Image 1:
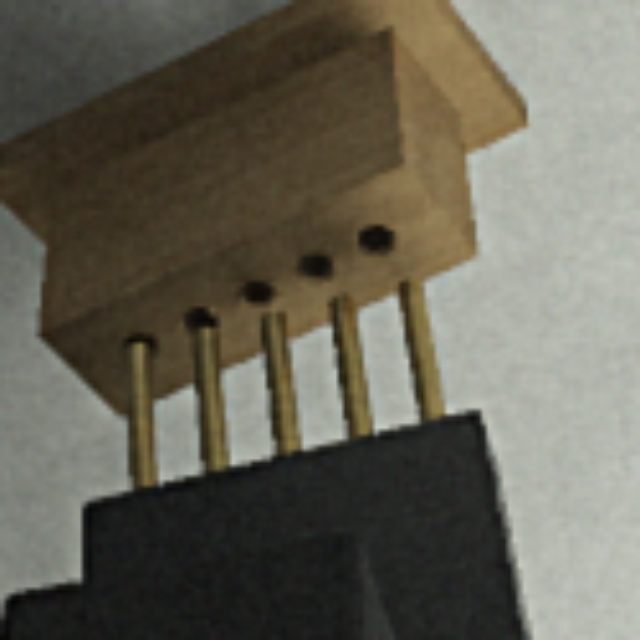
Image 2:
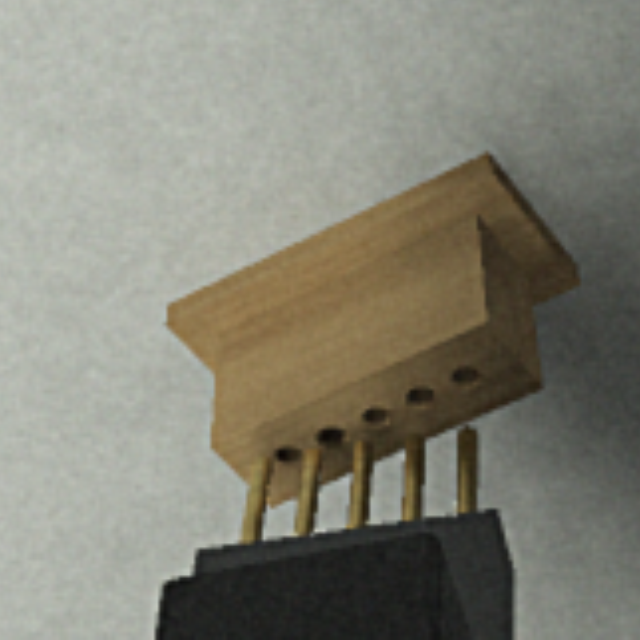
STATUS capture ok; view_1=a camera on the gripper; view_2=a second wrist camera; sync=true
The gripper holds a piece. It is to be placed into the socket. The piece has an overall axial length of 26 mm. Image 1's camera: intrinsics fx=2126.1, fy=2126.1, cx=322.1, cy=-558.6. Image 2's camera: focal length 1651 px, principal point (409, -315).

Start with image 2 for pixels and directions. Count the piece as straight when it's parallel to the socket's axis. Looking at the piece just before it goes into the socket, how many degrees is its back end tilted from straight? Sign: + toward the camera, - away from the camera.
+6.9°
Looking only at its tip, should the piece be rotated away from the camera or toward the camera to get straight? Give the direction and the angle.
Toward the camera, 6.9°
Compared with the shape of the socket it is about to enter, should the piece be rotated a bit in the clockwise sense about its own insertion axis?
No
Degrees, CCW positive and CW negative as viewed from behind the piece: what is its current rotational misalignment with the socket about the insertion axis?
-18.2°
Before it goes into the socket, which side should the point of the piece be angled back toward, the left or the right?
It should be angled back toward the left.
